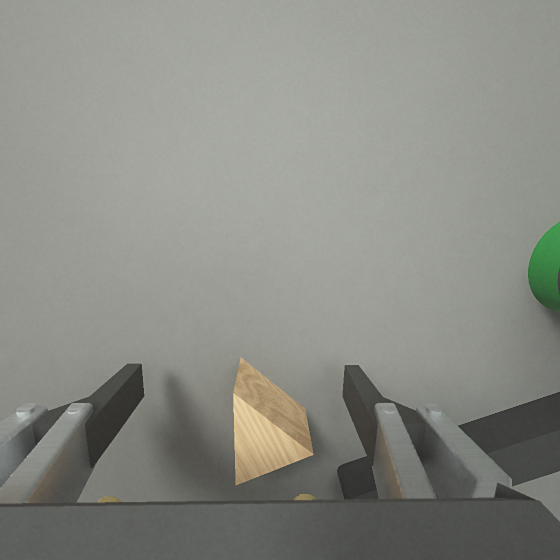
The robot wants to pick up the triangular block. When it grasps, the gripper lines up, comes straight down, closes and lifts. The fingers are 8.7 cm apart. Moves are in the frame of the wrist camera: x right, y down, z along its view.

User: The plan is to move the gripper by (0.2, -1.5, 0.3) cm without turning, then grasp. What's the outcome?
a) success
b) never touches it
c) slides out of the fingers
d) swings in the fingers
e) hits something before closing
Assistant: b

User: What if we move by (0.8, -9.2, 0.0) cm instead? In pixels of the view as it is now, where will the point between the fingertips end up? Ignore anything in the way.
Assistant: (263, 170)

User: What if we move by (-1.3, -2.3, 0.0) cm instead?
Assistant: (215, 328)
